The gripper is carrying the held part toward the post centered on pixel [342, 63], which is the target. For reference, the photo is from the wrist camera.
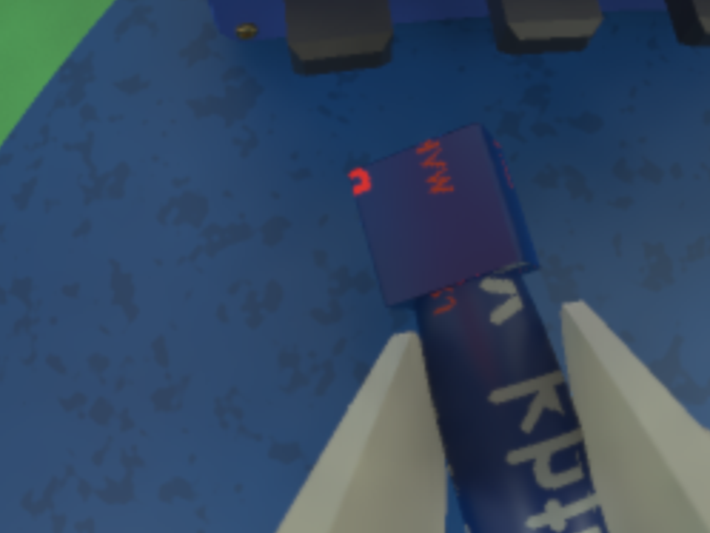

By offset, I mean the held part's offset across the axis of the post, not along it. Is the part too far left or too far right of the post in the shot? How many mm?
Right, 9.0 mm
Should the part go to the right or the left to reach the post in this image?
The left
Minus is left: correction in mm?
-9.0 mm
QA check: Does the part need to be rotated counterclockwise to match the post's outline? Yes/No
No
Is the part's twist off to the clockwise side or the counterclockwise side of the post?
counterclockwise
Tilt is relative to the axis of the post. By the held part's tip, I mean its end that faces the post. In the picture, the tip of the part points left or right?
left
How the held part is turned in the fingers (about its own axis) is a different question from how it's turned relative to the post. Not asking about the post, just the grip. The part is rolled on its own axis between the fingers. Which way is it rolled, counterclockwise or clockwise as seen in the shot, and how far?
Counterclockwise, 12°
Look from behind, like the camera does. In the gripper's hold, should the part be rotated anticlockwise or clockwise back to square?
It should be rotated clockwise by 12 degrees.
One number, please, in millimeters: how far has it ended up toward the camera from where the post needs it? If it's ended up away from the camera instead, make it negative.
-9.9 mm
